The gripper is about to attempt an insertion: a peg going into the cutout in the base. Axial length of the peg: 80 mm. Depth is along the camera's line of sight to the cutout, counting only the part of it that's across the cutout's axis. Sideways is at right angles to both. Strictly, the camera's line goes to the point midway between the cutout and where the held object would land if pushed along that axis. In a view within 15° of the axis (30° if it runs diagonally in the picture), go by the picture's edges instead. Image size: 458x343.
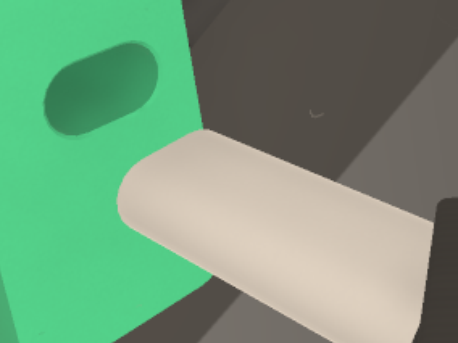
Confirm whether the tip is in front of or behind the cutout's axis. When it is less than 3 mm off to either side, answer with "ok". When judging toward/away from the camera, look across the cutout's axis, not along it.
behind

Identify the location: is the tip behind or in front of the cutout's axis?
behind

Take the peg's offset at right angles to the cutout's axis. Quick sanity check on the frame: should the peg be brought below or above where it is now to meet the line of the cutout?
Above

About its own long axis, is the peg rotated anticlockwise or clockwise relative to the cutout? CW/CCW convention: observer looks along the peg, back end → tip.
anticlockwise
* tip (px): (174, 178)
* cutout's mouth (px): (106, 89)
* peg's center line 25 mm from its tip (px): (272, 225)
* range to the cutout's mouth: 18.3 cm
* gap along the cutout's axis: 20.2 mm
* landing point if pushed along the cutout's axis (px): (108, 146)
